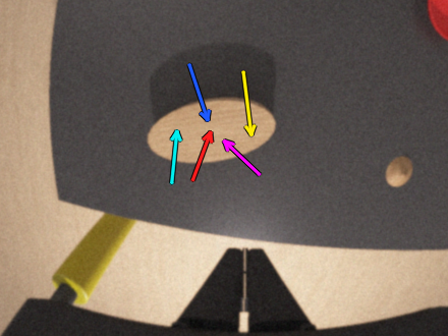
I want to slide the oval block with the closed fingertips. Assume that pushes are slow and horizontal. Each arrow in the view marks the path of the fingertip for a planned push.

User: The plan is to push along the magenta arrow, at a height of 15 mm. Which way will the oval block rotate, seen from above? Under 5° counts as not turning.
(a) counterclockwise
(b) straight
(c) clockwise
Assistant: b
